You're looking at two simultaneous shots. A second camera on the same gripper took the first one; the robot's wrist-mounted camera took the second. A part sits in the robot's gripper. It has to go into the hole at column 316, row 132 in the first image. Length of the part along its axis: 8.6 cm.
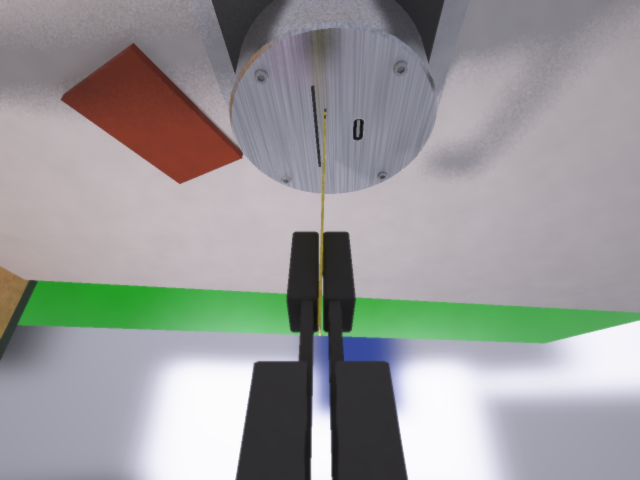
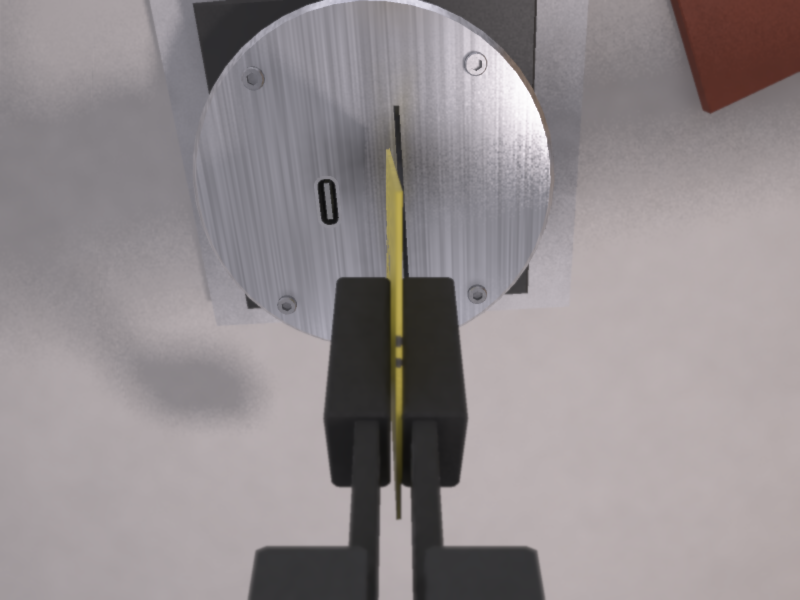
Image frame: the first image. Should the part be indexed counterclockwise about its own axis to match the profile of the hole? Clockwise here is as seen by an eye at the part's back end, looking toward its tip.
Yes
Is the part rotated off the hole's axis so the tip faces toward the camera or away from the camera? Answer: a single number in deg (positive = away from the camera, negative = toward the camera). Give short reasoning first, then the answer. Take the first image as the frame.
If it were straight, the part would be seen about 45° from end-on
It's seen about 53° from end-on
Its back end leans 53 - 45 = 8° away from the camera, so its tip points toward the camera
So: -8
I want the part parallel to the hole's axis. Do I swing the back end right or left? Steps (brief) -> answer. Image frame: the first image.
Tip at [324, 149]
50 mm back along its center line: [321, 245]
If it were straight, that would be at [325, 238]
The difference has a component of 3.3 px left
At about 2.37 px/mm, that's 3.3 / 2.37 = 1.4 mm
Its back end leans asin(1.4 / 50) = 2° that way, so its tip points right
So: Right
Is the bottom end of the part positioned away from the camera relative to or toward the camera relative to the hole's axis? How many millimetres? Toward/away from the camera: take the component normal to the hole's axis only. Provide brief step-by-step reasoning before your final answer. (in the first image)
The first image: tip at [324, 149], hole at [316, 132]
The second image: tip at [388, 246], hole at [401, 197]
Let g be the gap along the axis, d the offset away from the first image's camera, and s the offset to the right in the first image
s ≈ 4.0 mm
In the first image it looks 8.0 mm out along the axis: 0.66 g + 0.75 d - 0.01 s = 8.0
In the second image it looks 13.3 mm out along the axis: 0.29 g - 0.95 d - 0.04 s = 13.3
Solving: g = 21.0 mm, d = -7.8 mm
So: 7.8 mm toward
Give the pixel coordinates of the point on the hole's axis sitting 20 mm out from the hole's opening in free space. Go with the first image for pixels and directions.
[316, 159]
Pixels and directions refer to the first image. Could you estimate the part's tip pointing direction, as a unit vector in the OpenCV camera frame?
[0.03, -0.94, 0.35]
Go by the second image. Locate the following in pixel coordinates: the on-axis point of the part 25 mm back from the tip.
[390, 268]
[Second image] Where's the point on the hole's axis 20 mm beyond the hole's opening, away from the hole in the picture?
[402, 219]
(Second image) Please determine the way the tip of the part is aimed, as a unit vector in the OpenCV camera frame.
[-0.03, -0.29, 0.96]
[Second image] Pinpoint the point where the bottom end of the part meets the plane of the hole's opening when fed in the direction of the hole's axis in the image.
[388, 221]
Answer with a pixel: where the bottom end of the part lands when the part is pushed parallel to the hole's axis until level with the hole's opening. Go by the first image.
[324, 120]
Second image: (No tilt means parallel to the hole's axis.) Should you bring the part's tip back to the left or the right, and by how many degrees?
The right, 2°
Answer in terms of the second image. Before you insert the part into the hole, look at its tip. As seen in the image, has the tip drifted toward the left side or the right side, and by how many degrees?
The left side, 2 degrees
